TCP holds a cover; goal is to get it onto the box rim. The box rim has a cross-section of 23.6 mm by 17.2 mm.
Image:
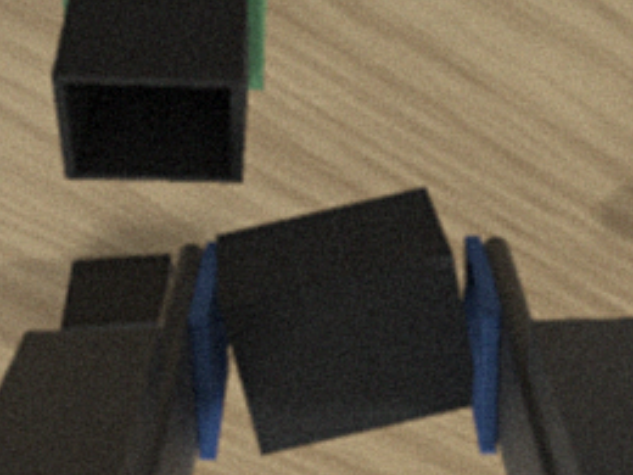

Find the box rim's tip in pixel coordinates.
[150, 131]

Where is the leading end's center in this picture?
[336, 280]

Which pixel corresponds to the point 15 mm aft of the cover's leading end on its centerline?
[349, 337]

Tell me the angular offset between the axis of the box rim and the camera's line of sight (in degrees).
40 deg

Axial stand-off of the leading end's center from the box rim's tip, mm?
10 mm

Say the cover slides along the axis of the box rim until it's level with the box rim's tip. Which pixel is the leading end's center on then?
[336, 227]

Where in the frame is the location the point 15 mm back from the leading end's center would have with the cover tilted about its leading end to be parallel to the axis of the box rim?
[338, 367]

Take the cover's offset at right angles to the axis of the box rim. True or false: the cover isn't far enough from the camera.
False

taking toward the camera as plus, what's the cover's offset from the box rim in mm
-15 mm

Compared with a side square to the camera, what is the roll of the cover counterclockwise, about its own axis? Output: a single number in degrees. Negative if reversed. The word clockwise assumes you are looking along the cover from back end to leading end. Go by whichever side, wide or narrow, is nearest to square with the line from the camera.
0

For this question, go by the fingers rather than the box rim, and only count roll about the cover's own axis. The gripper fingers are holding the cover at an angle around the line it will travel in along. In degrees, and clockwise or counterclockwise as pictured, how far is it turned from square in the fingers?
10 degrees, counterclockwise

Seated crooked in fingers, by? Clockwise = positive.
-10°

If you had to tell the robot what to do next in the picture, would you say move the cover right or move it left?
I'd say move it left.

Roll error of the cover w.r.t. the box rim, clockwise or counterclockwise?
Counterclockwise

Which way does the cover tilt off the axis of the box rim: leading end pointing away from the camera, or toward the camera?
Away

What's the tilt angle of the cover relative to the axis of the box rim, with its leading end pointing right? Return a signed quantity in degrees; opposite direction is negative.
-4

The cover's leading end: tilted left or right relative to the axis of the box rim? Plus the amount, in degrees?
Left, 4 deg
